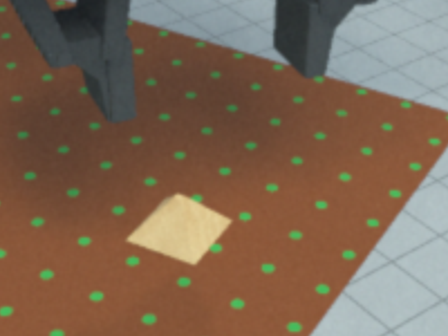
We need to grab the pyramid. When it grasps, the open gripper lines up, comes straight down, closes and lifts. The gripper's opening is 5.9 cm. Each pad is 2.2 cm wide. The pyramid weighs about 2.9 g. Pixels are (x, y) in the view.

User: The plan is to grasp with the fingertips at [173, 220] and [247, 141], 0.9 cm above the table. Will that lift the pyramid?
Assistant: No.
